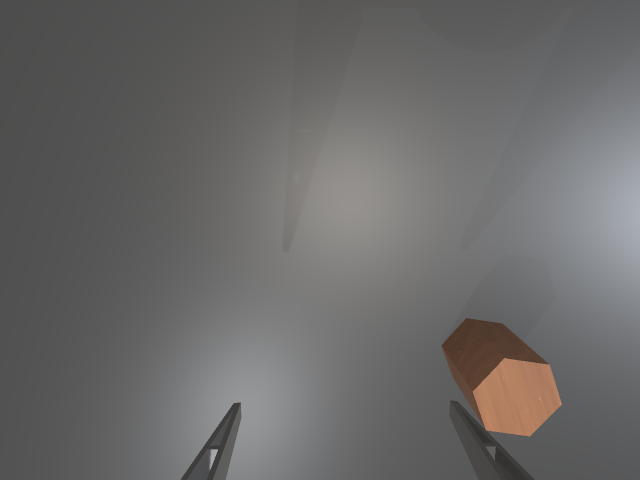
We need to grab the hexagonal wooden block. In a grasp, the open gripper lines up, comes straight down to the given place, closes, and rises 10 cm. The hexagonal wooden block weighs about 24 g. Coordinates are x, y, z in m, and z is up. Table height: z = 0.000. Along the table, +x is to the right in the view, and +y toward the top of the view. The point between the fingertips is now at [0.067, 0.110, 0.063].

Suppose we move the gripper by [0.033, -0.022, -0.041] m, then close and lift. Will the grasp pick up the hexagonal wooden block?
No.

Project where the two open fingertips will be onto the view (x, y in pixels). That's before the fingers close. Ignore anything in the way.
[328, 401] and [489, 400]

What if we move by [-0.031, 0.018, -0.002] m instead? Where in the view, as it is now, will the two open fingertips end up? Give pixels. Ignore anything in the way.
[152, 362] and [363, 360]

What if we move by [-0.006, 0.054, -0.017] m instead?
[228, 253] and [428, 252]
